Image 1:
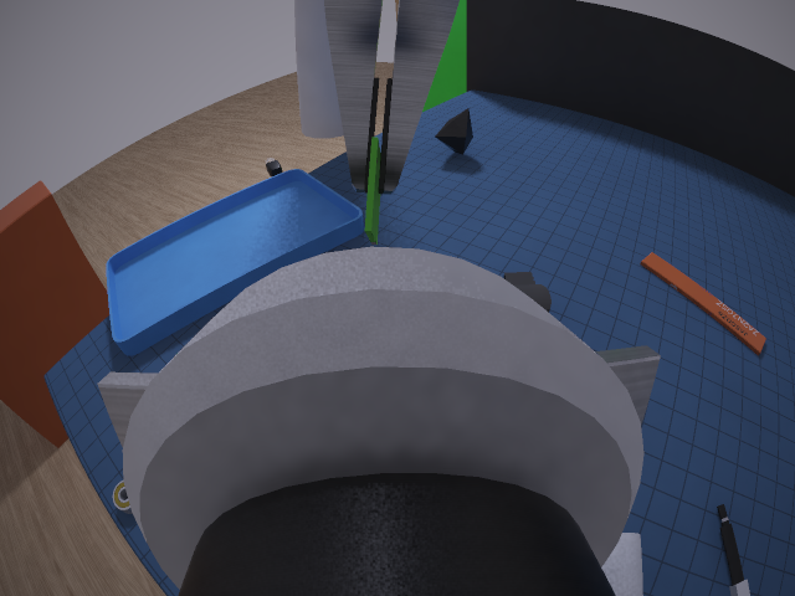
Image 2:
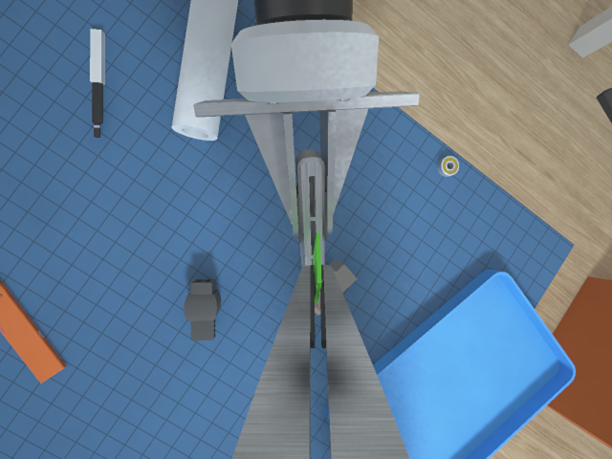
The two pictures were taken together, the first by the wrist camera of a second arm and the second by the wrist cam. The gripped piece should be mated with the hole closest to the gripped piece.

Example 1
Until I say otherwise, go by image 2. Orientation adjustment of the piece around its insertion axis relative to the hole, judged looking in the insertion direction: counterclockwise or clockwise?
counterclockwise

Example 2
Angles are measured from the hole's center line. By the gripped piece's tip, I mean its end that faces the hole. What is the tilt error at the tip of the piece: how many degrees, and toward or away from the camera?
14° toward the camera

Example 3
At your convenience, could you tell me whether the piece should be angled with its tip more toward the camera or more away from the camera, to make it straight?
Away

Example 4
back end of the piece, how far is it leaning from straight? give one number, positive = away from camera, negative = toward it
+14°

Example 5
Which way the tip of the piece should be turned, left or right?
It should be turned to the left.

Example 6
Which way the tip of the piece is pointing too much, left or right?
It points too much to the right.

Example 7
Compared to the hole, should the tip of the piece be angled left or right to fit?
Left.

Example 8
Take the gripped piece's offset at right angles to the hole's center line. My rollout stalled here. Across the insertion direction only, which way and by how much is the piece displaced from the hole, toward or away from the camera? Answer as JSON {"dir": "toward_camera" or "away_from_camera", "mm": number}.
{"dir": "toward_camera", "mm": 2.3}

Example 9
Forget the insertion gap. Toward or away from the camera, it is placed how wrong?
Too much toward the camera

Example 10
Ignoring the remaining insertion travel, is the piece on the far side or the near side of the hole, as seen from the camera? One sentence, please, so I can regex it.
It is on the near side.

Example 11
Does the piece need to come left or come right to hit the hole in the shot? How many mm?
Left, 0.7 mm

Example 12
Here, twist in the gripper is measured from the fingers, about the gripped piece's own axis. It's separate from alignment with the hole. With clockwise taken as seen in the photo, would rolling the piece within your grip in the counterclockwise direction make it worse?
No

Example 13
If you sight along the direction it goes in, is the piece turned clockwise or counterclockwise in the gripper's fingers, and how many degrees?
Clockwise, 6 degrees

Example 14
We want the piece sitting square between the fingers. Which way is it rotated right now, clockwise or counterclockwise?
Right now it's rotated clockwise, by 6°.
